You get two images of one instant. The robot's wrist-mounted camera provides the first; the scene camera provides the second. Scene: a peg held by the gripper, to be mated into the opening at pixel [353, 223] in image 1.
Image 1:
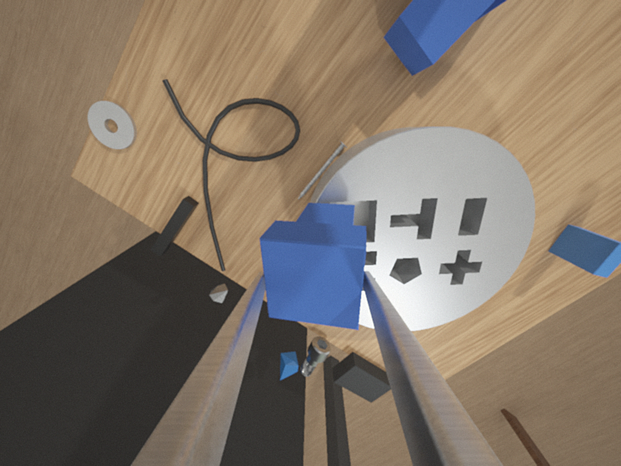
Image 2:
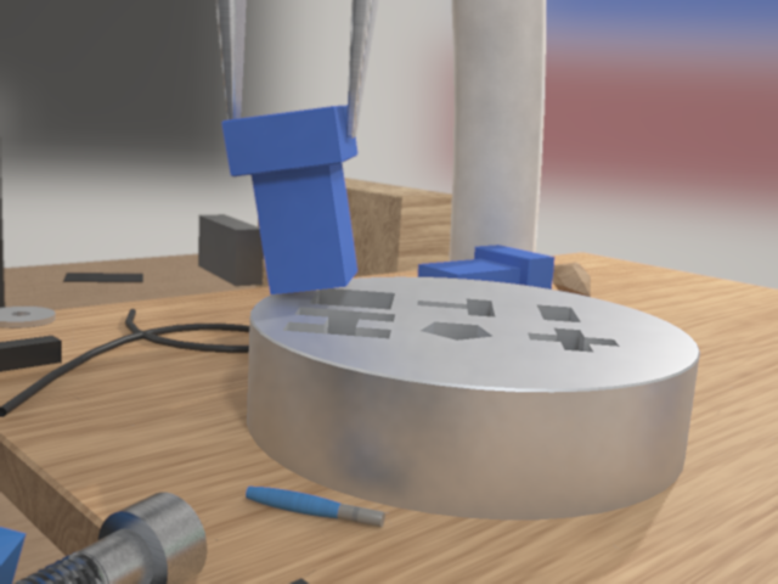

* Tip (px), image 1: (330, 225)
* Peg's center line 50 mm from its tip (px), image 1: (322, 250)
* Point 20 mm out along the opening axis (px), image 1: (356, 231)
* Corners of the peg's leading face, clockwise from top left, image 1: (308, 202), (354, 204), (351, 246), (309, 243)
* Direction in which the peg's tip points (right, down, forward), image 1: [0.20, -0.42, 0.89]
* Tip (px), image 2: (315, 282)
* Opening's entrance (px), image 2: (353, 298)
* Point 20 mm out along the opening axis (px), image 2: (355, 262)
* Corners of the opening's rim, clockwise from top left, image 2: (320, 287), (395, 293), (390, 309), (308, 303)
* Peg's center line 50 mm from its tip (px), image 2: (302, 193)
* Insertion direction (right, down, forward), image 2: [-0.06, 0.98, 0.20]
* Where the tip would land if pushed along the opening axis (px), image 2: (314, 294)
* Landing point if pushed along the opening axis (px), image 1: (330, 222)

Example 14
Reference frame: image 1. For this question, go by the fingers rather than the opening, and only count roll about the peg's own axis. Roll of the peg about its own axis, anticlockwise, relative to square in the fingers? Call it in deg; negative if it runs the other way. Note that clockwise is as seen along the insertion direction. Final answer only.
0

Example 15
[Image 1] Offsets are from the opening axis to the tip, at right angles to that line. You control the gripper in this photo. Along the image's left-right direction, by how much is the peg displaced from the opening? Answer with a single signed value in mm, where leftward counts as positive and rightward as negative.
+20.9 mm

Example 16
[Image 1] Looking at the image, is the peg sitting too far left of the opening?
Yes

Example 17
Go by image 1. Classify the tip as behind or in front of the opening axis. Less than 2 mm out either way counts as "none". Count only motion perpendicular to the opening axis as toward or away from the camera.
In front

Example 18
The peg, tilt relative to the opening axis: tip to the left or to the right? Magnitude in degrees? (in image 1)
Right, 11°

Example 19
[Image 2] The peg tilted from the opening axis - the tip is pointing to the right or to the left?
Right

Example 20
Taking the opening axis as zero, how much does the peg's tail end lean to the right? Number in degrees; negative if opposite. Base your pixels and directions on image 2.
-11
